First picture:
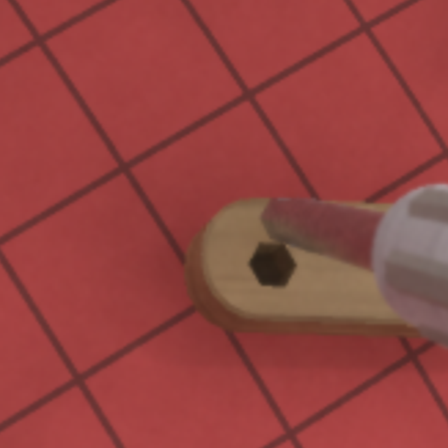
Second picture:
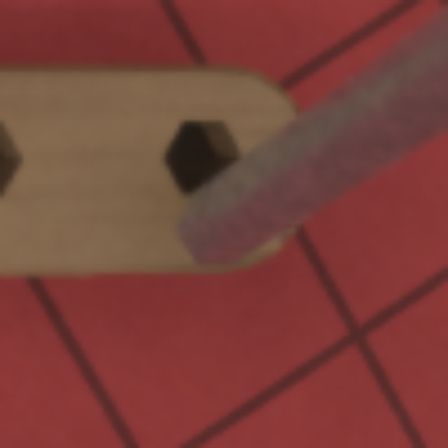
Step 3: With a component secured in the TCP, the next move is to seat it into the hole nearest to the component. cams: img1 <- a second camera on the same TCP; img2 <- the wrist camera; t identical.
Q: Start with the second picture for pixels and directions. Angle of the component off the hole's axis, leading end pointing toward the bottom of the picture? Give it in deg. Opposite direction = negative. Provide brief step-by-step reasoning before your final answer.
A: Leading end at (211, 229)
50 mm back along its center line: (424, 85)
If it were straight, that would be at (410, 273)
The difference has a component of 188.3 px toward the top of the picture
At about 14.15 px/mm, that's 188.3 / 14.15 = 13.3 mm
Its rear end leans asin(13.3 / 50) = 15° that way, so its leading end points toward the bottom of the picture
Final answer: 15
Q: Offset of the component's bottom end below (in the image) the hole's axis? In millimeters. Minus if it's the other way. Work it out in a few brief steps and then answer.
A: Leading end at (211, 229), hole at (203, 158)
Gap along the axis ≈ 4.5 mm
Pushed straight in, it lands at (197, 226)
Its miss has a component of 68.5 px toward the bottom of the picture
Scale that way ≈ 11.04 px/mm
Offset = 68.5 / 11.04 = 6.2 mm
Final answer: 6.2
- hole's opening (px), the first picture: (272, 264)
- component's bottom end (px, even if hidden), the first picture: (282, 218)
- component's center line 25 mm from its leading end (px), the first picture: (324, 228)
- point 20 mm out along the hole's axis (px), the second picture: (270, 166)
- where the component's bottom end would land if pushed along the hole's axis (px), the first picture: (274, 224)
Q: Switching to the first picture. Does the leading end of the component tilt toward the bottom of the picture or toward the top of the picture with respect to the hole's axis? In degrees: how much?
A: 15° up
